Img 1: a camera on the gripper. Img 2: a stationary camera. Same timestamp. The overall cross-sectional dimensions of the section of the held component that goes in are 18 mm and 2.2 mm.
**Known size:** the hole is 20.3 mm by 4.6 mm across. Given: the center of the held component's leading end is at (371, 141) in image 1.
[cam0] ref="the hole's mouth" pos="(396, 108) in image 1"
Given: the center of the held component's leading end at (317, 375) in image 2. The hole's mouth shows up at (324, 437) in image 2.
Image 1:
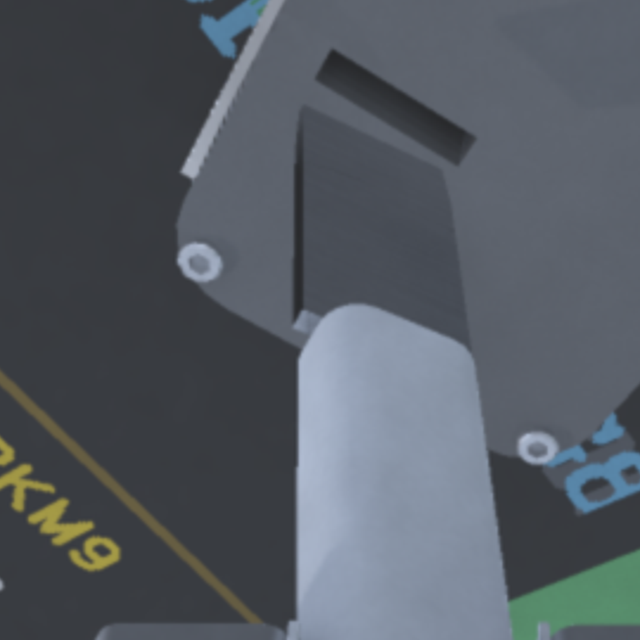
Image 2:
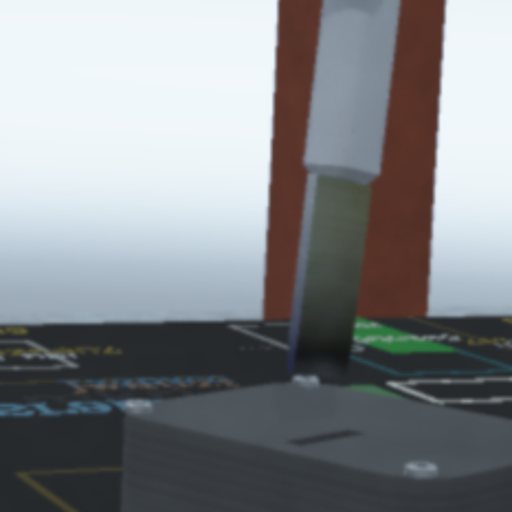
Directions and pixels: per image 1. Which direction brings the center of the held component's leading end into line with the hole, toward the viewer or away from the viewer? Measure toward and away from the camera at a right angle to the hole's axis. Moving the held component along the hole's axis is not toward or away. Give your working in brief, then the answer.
Image 1: leading end at (371, 141), hole at (396, 108)
Image 2: leading end at (317, 375), hole at (324, 437)
Let g be the gap along the axis, d the offset away from image 1's camera, and s the offset to the right in image 1
s ≈ -1.7 mm
In image 1 it looks 4.1 mm out along the axis: 0.44 g + 0.9 d + 0.01 s = 4.1
In image 2 it looks 12.2 mm out along the axis: 0.98 g - 0.08 d + 0.18 s = 12.2
Solving: g = 12.6 mm, d = -1.6 mm
So: Away

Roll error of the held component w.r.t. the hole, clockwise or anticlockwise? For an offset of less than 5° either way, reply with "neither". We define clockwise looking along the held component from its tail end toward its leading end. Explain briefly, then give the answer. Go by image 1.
Across its leading end, its midline runs from (301, 108) to (439, 173)
Matched to the hole, that would run from (302, 106) to (438, 174)
So it's rolled about 2° anticlockwise
So: neither

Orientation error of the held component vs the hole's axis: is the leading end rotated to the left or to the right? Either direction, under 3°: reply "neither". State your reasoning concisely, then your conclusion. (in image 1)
Leading end at (371, 141)
50 mm back along its center line: (391, 433)
If it were straight, that would be at (293, 413)
The difference has a component of 99.7 px to the right
At about 11.65 px/mm, that's 99.7 / 11.65 = 8.6 mm
Its tail end leans asin(8.6 / 50) = 10° that way, so its leading end points to the left
So: Left

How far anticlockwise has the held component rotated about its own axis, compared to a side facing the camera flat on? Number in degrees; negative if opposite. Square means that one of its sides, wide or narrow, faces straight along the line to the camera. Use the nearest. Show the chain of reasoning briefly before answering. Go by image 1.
Across its leading end, its midline runs from (301, 108) to (439, 173)
Square to the camera, that would run from (293, 146) to (449, 136)
So it's rolled about 31° clockwise
So: -31

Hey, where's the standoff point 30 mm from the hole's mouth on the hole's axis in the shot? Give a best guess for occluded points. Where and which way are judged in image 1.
(361, 238)

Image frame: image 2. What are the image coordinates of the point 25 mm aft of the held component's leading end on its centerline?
(332, 249)

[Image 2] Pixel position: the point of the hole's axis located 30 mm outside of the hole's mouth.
(332, 288)

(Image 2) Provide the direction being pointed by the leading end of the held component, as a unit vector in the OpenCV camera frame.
[-0.12, 0.99, 0.01]

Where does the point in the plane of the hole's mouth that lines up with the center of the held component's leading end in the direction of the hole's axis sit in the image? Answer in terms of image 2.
(313, 437)

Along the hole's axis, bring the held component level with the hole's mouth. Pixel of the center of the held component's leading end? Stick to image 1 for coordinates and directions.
(386, 92)

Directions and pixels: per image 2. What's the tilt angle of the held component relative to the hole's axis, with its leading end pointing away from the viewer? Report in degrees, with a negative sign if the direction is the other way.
-9

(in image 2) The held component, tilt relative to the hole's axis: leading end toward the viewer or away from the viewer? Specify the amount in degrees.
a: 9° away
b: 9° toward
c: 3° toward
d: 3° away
b
